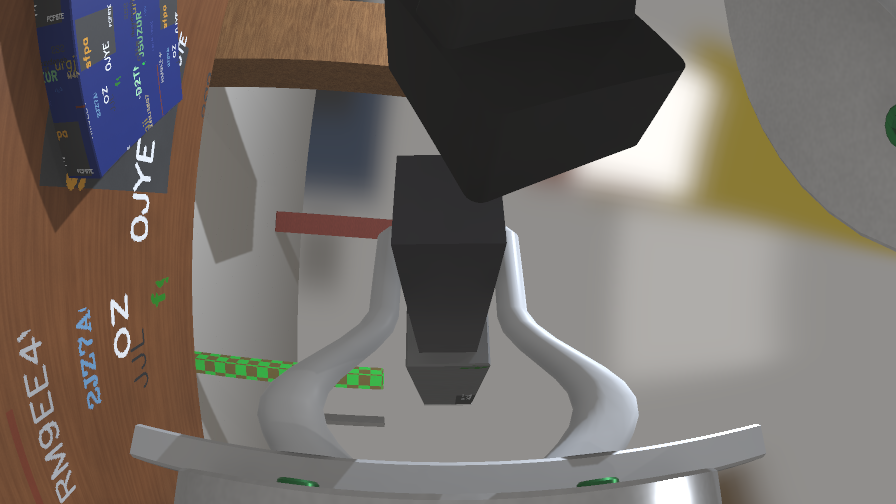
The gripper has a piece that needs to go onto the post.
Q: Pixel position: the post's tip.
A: (448, 195)
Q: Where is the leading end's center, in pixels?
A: (513, 97)
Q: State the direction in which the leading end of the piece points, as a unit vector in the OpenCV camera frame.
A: [-0.05, 0.41, 0.91]
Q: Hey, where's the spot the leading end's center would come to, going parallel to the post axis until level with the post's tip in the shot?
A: (500, 175)
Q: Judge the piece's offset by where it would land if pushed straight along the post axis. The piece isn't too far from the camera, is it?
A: Yes, it is.
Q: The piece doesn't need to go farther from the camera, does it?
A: No, it doesn't.
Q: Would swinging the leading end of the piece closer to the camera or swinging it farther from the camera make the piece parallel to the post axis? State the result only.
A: Closer
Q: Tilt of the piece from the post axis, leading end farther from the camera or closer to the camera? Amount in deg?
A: 2.8° farther
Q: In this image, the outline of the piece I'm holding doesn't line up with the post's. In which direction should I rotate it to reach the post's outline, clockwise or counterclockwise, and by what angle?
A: Clockwise, 25.0°.
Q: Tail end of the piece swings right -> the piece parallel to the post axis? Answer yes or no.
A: No
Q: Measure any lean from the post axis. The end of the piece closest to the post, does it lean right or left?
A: It leans left.
